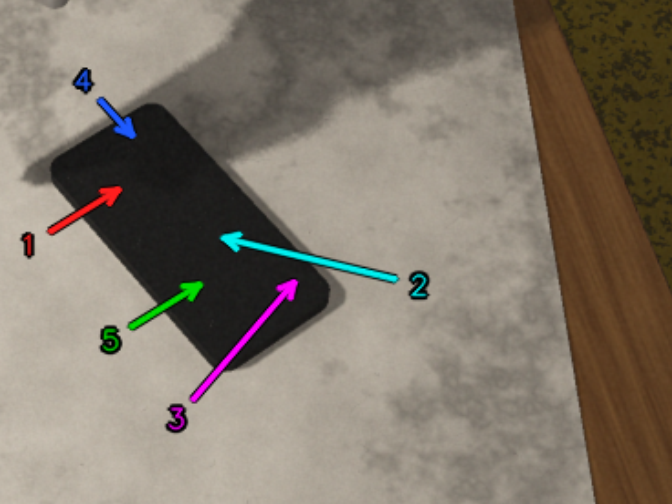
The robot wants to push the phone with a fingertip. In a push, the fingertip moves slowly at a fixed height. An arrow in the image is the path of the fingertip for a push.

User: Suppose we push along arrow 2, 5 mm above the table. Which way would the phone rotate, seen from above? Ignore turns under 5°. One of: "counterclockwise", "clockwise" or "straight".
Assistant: clockwise
